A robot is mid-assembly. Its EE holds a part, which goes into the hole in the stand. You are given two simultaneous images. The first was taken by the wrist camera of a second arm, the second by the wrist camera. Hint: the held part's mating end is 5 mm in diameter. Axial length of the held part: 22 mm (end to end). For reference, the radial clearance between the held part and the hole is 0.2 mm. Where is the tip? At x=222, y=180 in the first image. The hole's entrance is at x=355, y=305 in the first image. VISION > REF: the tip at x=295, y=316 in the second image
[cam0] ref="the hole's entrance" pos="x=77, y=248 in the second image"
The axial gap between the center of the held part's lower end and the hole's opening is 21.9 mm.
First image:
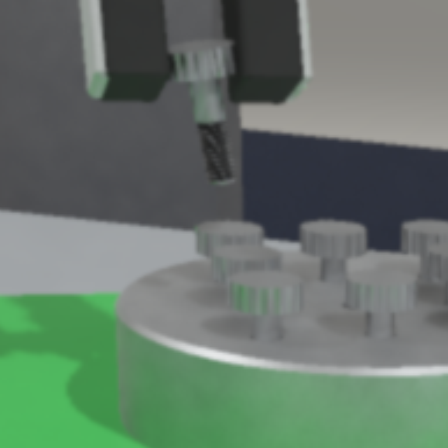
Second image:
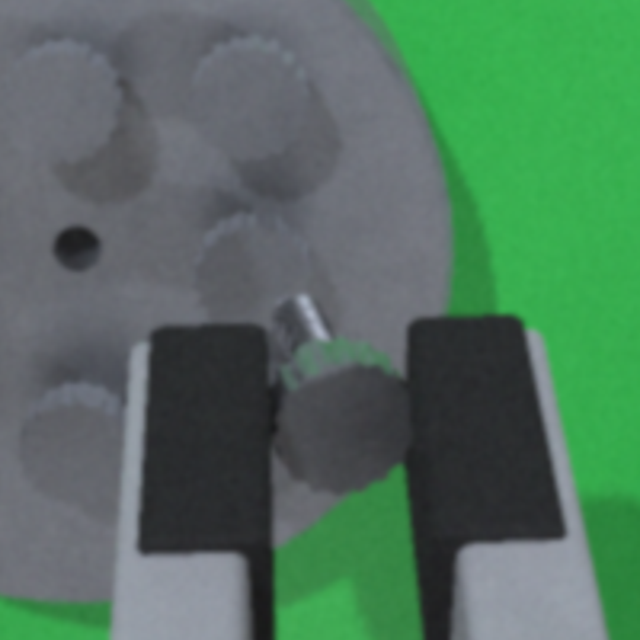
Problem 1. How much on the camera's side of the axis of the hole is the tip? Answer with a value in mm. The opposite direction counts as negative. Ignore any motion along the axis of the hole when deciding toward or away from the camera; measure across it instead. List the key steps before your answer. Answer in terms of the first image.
The first image: tip at x=222, y=180, hole at x=355, y=305
The second image: tip at x=295, y=316, hole at x=77, y=248
Let g be the gap along the axis, d the offset away from the first image's camera, and s the offset to the right in the first image
s ≈ -22.4 mm
In the first image it looks 19.5 mm out along the axis: 0.97 g + 0.25 d + 0.01 s = 19.5
In the second image it looks 0.9 mm out along the axis: 0.4 g + 0.91 d + 0.11 s = 0.9
Solving: g = 21.9 mm, d = -5.9 mm
Answer: 5.9

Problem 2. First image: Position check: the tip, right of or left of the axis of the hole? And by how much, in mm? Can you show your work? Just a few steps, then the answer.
Tip at x=222, y=180, hole at x=355, y=305
Gap along the axis ≈ 21.9 mm
Pushed straight in, it lands at x=225, y=310
Its miss has a component of 130.6 px left
Scale that way ≈ 5.84 px/mm
Offset = 130.6 / 5.84 = 22.4 mm
Answer: Left, 22.4 mm

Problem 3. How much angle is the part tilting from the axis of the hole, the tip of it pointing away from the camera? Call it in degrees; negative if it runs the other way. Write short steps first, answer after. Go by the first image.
If it were straight, the part would be seen about 79° from end-on
It's seen about 78° from end-on
Its back end leans 79 - 78 = 1° towards the camera, so its tip points away from the camera
Answer: 1

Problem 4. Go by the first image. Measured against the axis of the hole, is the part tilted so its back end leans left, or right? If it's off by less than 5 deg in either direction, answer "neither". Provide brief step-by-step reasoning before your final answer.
Tip at x=222, y=180
20 mm back along its center line: x=198, y=56
If it were straight, that would be at x=219, y=55
The difference has a component of 20.5 px left
At about 6.36 px/mm, that's 20.5 / 6.36 = 3.2 mm
Its back end leans asin(3.2 / 20) = 9° that way, so its tip points right
Answer: Left
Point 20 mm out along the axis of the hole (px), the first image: x=356, y=190
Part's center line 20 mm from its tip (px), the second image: x=341, y=419
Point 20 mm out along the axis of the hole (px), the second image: x=54, y=330
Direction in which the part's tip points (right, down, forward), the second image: [-0.18, -0.21, 0.96]
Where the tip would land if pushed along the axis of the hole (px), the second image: x=290, y=228
